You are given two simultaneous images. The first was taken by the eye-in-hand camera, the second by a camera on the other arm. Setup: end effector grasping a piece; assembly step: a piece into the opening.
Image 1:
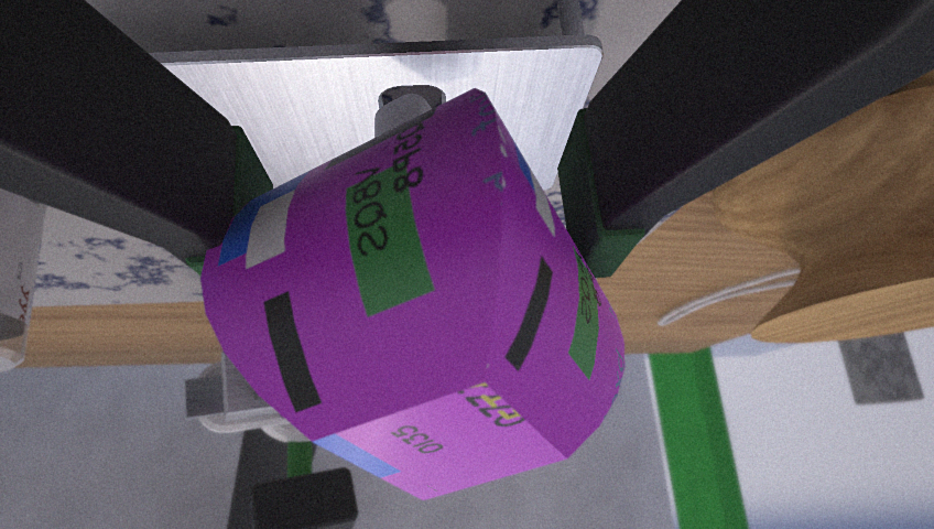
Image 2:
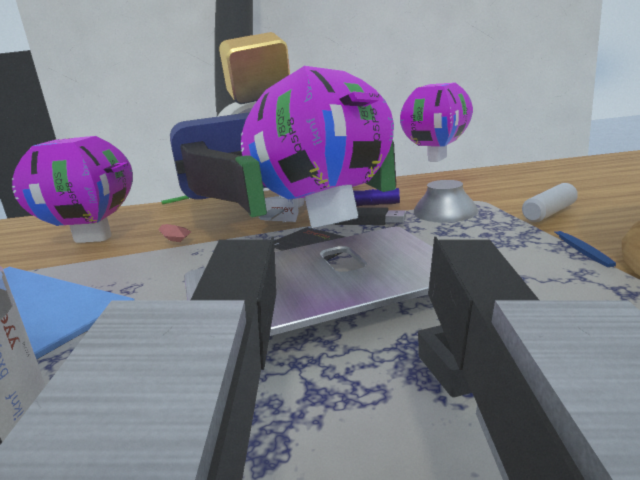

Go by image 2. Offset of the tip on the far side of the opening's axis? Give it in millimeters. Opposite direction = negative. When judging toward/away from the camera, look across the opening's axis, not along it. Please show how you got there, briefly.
Image 2: tip at (334, 223), opening at (342, 258)
Image 1: tip at (423, 140), opening at (413, 121)
Let g be the gap along the axis, d the offset away from image 2's camera, and s the offset to the right in image 2
s ≈ -2.3 mm
In image 2 it looks 17.7 mm out along the axis: 0.92 g + 0.4 d = 17.7
In image 1 it looks 4.3 mm out along the axis: 0.85 g - 0.51 d + 0.17 s = 4.3
Solving: g = 13.5 mm, d = 13.3 mm
=> 13.3
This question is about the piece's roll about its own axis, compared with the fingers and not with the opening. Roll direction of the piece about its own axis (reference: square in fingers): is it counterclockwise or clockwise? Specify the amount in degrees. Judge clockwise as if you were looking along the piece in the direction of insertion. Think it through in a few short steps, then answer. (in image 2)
Across its tip, its midline runs from (326, 224) to (342, 221)
Square in the fingers, that would run from (323, 225) to (345, 220)
So it's rolled about 28° counterclockwise
=> 28° counterclockwise
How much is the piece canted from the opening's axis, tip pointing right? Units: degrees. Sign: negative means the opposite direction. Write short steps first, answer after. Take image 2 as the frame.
Tip at (334, 223)
50 mm back along its center line: (313, 124)
If it were straight, that would be at (324, 120)
The difference has a component of 11.6 px left
At about 2.09 px/mm, that's 11.6 / 2.09 = 5.6 mm
Its rear end leans asin(5.6 / 50) = 6° that way, so its tip points right
=> 6
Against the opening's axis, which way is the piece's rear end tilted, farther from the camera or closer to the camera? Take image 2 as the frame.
farther
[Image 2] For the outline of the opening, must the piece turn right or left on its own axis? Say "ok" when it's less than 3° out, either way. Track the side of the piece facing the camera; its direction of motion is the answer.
left
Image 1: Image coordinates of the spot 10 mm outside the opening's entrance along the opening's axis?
(416, 156)
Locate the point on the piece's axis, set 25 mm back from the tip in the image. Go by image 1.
(430, 220)
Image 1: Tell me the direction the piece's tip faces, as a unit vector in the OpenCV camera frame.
[-0.10, -0.76, 0.64]
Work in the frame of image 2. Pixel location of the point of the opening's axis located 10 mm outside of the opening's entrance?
(340, 238)
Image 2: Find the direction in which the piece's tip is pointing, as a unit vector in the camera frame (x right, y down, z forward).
[0.20, 0.98, -0.01]
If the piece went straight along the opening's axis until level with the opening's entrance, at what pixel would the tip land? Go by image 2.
(336, 248)
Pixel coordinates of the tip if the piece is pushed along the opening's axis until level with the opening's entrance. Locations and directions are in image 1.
(420, 89)
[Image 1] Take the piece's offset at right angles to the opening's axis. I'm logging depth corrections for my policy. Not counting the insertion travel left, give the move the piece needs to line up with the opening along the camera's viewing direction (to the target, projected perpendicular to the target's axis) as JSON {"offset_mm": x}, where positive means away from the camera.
{"offset_mm": 13.4}
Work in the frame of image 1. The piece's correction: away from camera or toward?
Away from the camera.
